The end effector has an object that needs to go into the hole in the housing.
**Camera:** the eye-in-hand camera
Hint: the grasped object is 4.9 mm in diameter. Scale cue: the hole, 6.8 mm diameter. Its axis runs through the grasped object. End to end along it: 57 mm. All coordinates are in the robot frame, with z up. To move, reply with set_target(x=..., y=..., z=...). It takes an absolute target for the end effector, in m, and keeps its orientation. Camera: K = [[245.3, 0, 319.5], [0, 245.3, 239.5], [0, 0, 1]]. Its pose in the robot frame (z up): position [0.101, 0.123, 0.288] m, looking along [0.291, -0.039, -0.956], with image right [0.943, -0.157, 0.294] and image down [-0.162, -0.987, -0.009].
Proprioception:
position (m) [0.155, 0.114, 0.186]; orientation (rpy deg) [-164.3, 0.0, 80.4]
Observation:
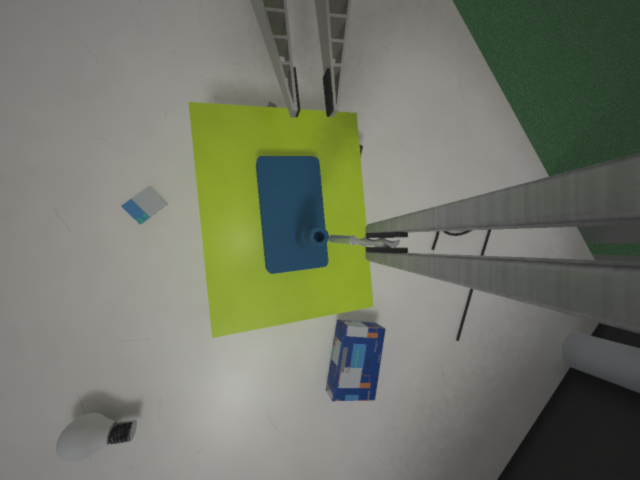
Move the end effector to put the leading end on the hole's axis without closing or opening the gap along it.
set_target(x=0.150, y=0.116, z=0.186)
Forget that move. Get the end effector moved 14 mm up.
set_target(x=0.155, y=0.114, z=0.200)
